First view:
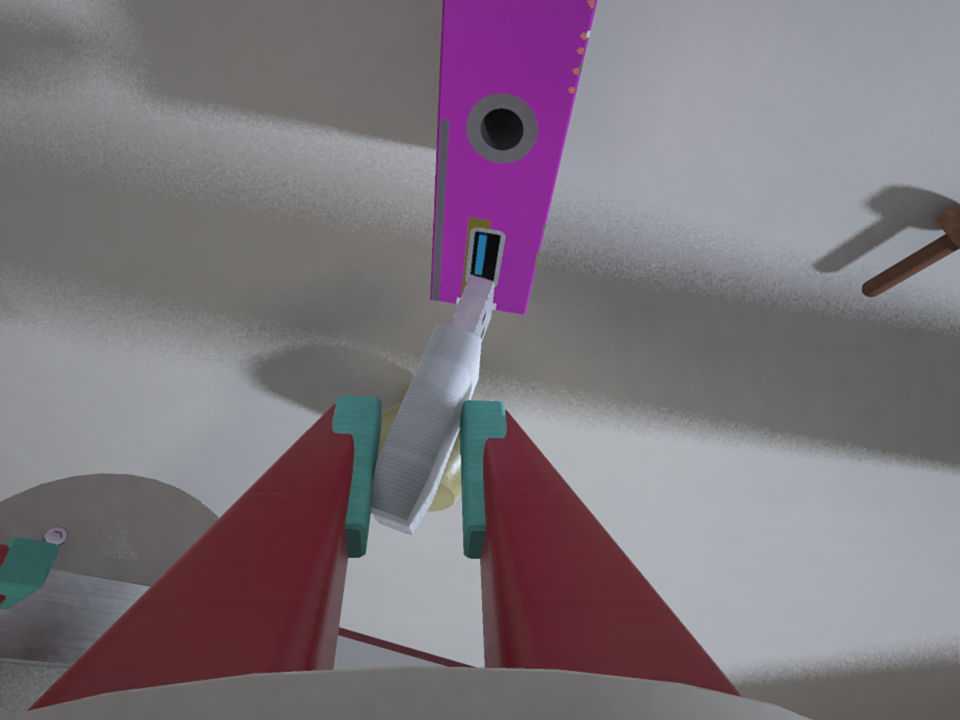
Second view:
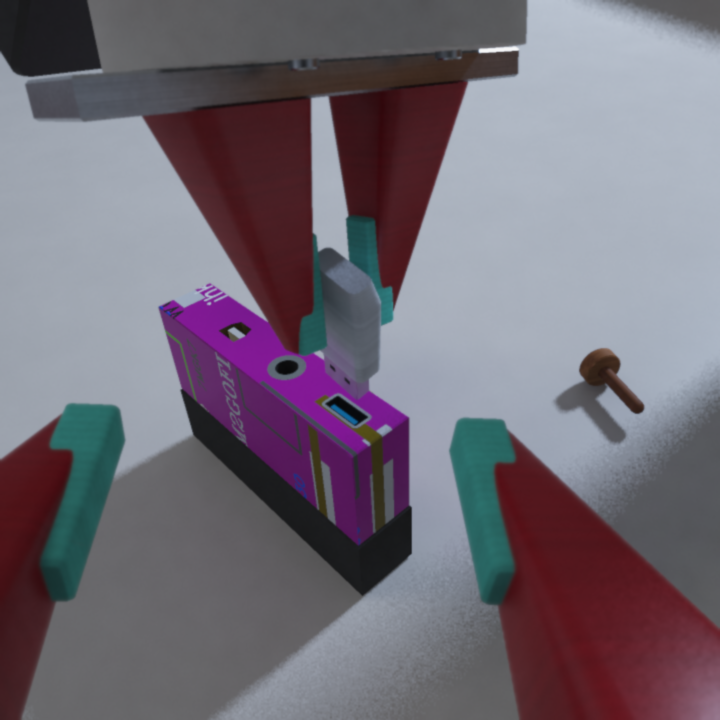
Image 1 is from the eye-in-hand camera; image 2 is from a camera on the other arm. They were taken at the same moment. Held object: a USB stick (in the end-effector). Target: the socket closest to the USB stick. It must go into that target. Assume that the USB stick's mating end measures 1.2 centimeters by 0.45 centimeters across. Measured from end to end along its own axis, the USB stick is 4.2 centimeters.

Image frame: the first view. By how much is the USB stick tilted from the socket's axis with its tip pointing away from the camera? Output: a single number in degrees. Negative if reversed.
-14

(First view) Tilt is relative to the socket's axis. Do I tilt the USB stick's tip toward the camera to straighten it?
No.

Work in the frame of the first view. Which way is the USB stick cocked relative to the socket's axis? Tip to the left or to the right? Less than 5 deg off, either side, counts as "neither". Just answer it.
right

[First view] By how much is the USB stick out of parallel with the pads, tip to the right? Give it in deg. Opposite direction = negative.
+19
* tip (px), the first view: (481, 296)
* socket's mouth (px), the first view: (484, 258)
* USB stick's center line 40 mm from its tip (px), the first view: (396, 508)
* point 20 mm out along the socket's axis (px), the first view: (470, 333)
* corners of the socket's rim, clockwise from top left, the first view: (474, 230), (501, 234), (493, 285), (469, 281)
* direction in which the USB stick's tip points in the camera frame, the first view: [0.32, -0.84, 0.44]
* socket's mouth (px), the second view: (346, 410)
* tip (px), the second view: (347, 381)
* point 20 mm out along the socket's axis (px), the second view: (341, 350)
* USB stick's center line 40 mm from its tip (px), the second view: (340, 276)
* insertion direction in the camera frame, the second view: [0.05, 0.78, 0.63]
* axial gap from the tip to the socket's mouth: 10 mm
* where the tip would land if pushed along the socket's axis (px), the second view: (349, 410)
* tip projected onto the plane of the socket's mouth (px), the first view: (487, 261)

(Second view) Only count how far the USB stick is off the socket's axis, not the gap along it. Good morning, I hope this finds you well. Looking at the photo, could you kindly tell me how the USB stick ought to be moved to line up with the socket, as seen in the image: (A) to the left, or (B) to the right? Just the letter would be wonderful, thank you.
A

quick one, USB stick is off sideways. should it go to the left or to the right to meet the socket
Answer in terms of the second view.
to the left

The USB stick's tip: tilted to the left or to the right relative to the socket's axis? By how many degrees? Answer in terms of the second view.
0 deg
